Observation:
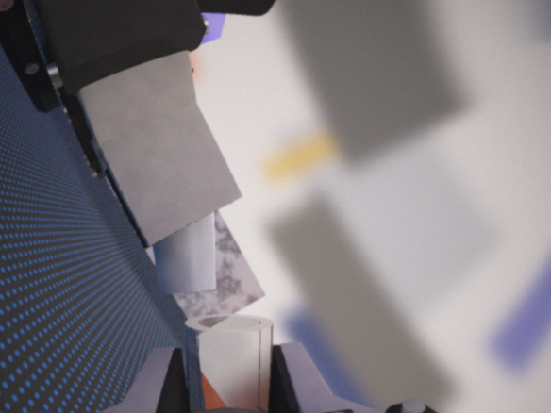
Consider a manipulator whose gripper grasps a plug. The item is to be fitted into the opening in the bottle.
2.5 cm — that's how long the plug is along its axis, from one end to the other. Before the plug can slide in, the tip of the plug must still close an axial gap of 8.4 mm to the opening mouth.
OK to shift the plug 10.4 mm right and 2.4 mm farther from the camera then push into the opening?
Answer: No. Swing the plug's rear end 5° right and 3° closer to the camera, pivoting on its tip. Then make that move, and slide it straight in.
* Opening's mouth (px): (229, 322)
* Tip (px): (188, 291)
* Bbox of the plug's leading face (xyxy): [160, 288, 215, 294]
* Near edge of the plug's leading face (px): (185, 292)
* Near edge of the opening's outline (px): (231, 329)
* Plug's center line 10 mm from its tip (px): (184, 251)
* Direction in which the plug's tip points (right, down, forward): [0.10, 1.00, -0.01]
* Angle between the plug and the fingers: 25°
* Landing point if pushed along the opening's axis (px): (188, 324)
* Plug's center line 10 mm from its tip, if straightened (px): (187, 250)
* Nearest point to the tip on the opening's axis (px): (229, 290)
